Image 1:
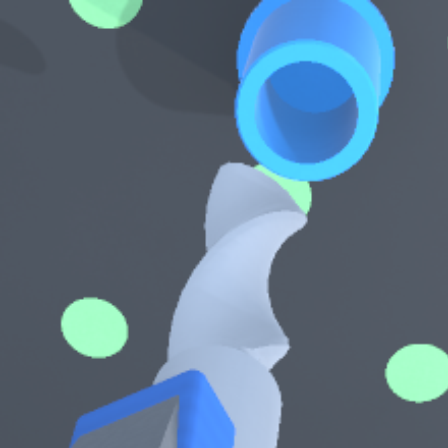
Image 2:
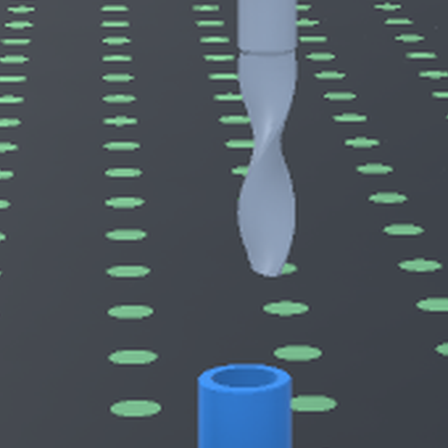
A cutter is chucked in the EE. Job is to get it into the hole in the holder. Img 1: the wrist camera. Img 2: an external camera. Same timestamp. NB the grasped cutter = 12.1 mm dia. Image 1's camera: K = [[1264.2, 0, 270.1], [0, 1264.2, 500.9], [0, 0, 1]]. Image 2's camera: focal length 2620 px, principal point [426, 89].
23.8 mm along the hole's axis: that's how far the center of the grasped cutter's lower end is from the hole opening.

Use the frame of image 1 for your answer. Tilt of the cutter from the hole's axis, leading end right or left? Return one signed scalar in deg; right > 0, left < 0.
0
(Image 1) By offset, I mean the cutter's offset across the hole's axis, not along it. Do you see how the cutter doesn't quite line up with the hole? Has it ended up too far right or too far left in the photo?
It's ended up too far left.
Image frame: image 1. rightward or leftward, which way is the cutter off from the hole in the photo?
leftward
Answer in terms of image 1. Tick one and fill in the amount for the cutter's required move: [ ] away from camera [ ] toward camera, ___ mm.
Toward camera, 2.8 mm
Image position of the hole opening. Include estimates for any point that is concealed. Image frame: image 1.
[306, 113]
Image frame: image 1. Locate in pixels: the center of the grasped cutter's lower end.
[260, 196]
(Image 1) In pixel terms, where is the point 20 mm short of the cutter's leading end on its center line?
[245, 269]
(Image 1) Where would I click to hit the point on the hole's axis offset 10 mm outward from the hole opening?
[301, 140]
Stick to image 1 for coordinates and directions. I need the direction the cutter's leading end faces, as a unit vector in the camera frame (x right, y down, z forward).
[0.08, -0.60, 0.80]
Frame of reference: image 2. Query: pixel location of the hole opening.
[244, 377]
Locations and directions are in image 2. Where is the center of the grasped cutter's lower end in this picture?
[266, 269]
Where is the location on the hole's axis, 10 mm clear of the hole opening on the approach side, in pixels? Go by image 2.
[244, 332]
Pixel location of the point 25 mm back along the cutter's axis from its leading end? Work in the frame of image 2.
[266, 152]
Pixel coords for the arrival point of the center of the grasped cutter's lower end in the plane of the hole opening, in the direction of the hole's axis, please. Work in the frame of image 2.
[266, 378]
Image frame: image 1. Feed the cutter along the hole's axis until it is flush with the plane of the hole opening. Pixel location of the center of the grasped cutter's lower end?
[276, 127]
